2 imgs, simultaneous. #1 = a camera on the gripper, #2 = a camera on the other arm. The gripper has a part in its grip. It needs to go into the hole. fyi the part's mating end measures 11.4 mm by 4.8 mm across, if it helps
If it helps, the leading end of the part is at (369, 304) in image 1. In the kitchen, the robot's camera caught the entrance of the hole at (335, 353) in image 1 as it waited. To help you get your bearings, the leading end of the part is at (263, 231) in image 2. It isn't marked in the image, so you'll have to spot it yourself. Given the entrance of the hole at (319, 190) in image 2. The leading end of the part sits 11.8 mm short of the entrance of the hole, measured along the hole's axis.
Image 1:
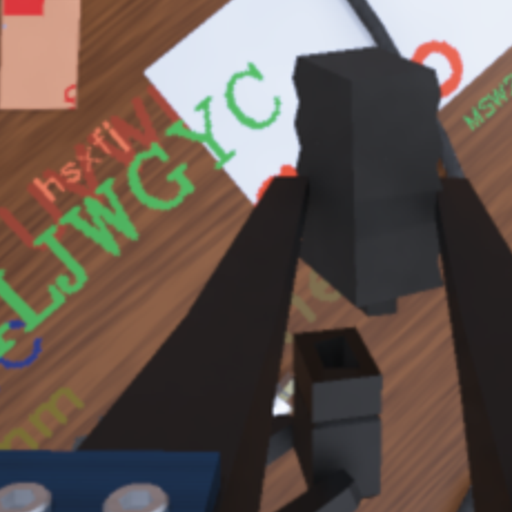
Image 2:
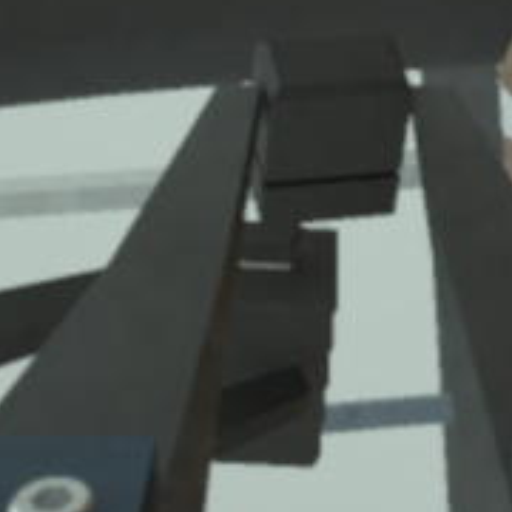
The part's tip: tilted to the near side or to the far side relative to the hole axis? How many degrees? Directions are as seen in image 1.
far side, 1 degree

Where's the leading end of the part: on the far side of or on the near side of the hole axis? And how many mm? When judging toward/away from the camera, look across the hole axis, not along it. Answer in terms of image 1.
near side, 5.4 mm

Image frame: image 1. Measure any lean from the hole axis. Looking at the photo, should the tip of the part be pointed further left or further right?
It should be pointed further left.

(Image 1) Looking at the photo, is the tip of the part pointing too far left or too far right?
It's pointing too far right.

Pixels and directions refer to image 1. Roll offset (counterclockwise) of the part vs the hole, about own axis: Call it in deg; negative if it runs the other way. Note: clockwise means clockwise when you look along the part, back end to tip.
12

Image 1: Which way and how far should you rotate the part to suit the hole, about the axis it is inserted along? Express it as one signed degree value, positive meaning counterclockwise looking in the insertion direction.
-12°

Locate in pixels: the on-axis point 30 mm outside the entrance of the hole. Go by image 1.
(336, 193)

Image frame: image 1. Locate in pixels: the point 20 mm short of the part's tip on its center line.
(366, 194)

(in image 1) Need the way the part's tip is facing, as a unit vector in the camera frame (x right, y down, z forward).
[0.02, 0.98, 0.18]

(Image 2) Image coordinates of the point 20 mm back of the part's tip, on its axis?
(256, 326)

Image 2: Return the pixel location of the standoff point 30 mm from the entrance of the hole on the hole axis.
(304, 332)

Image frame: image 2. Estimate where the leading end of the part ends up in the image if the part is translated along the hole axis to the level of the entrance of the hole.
(268, 173)

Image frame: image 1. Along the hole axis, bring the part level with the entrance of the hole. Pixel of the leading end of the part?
(368, 368)

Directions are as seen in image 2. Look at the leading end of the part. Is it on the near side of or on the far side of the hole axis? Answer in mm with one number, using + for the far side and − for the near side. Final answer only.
2.6

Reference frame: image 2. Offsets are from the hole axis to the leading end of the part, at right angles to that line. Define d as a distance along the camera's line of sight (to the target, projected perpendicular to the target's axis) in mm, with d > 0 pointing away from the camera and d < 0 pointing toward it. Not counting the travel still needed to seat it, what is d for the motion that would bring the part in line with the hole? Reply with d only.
-2.6
